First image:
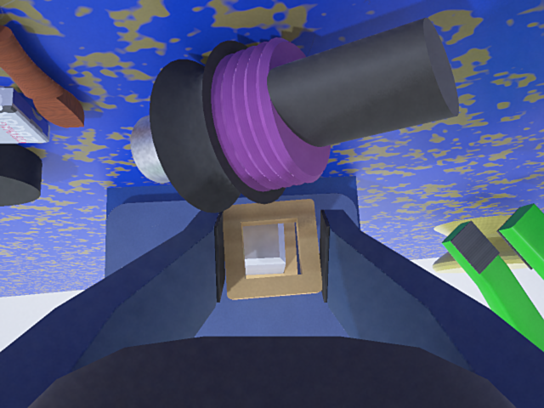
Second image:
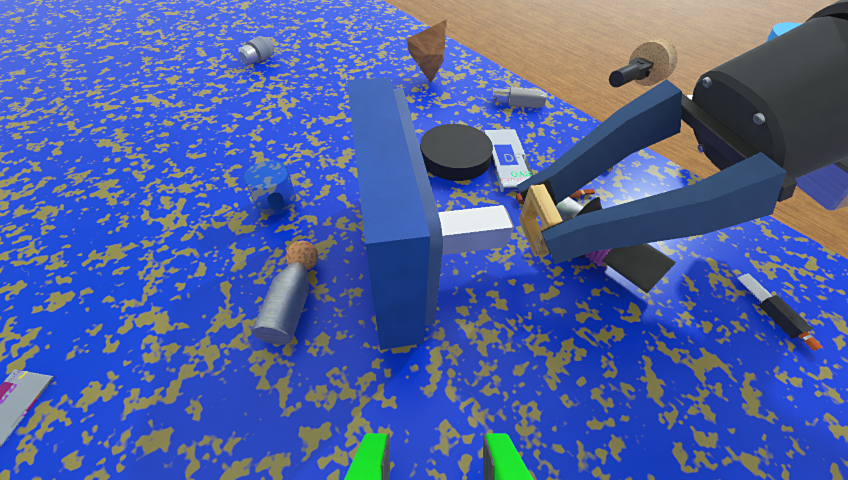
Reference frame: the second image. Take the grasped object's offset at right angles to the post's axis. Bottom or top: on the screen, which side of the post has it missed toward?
top

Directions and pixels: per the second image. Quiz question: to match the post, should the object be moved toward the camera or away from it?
Away from it
